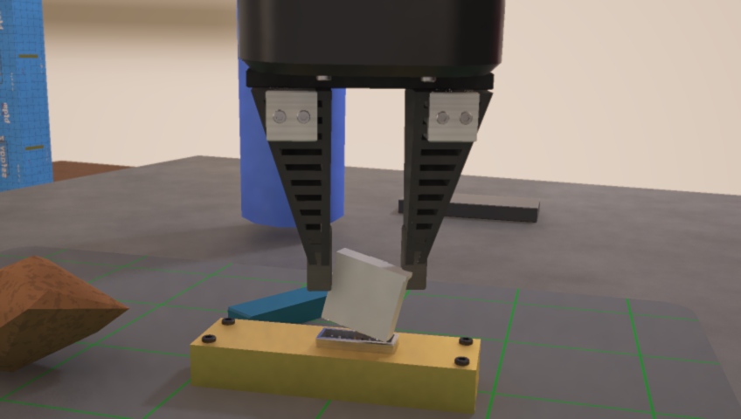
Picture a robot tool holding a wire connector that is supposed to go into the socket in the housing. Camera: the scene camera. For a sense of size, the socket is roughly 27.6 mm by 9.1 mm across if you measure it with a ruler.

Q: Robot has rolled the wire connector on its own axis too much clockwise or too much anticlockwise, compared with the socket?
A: clockwise
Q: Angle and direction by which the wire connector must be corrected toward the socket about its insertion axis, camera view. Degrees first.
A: 9° counterclockwise
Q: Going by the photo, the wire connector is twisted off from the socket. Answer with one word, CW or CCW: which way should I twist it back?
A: CCW
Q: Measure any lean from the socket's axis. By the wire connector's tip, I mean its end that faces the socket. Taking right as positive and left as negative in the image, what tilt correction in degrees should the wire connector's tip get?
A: 14°
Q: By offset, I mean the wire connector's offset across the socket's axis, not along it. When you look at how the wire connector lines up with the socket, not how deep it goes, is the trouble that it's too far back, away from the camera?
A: No
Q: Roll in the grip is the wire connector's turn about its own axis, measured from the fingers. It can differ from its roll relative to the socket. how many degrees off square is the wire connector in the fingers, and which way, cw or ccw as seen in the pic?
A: 25° cw
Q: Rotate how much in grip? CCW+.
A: +25°
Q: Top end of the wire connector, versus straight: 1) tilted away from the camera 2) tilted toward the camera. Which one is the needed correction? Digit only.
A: 1
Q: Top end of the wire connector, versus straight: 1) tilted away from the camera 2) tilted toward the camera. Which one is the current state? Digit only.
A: 2
